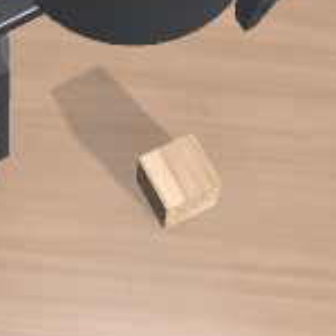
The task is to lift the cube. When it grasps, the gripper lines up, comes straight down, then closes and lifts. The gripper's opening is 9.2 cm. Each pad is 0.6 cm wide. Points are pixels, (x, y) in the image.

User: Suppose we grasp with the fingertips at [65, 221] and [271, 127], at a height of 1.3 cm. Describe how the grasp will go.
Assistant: It's held firmly, and lifts cleanly.
